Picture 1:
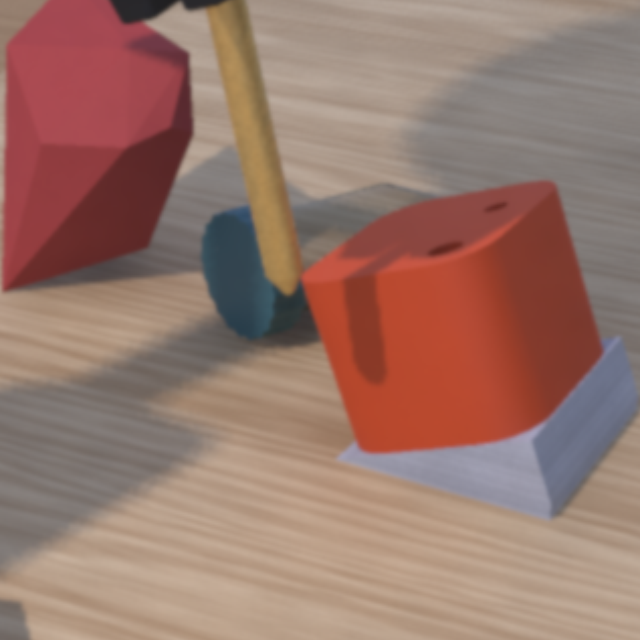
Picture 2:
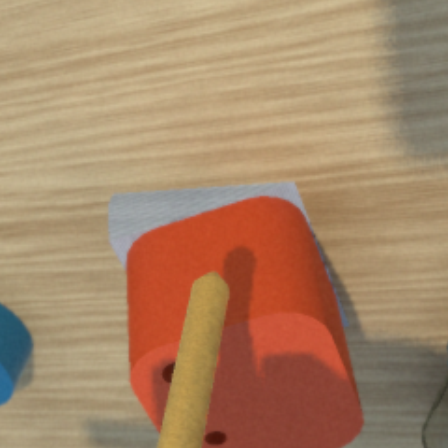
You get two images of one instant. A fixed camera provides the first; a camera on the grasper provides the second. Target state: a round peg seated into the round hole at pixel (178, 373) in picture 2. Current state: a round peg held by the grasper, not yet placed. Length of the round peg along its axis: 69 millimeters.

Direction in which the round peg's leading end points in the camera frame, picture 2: [0.16, -0.68, 0.72]

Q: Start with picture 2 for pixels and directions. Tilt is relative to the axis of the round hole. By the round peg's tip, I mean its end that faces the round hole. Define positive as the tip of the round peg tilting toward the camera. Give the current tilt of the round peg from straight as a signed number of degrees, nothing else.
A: -2

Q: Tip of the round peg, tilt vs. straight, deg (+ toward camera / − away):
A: -2°
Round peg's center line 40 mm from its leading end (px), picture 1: (239, 66)
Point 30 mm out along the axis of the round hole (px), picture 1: (394, 86)
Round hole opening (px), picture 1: (445, 248)

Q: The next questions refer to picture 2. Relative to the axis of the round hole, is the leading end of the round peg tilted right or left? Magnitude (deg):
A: Right, 12 degrees
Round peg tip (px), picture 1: (289, 292)

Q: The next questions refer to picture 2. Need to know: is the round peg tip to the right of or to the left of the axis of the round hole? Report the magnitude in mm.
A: Right, 8.1 mm

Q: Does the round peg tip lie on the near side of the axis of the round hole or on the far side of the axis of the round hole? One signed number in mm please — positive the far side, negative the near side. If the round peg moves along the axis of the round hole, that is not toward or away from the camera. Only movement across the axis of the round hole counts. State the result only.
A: -29.9

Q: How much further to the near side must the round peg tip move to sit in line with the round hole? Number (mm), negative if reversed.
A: -29.9
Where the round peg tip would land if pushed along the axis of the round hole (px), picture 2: (211, 257)
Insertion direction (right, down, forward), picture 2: [-0.05, -0.70, 0.71]
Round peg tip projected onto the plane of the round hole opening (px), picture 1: (297, 316)
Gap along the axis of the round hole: 4.5 mm
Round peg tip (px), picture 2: (213, 274)
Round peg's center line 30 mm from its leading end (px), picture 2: (188, 403)

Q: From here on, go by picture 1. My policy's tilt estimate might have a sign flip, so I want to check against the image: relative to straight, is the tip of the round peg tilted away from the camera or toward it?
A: The tip is tilted away from the camera.

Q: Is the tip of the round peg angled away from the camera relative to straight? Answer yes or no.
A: yes

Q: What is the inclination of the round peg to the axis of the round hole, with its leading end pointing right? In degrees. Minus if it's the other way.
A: -6
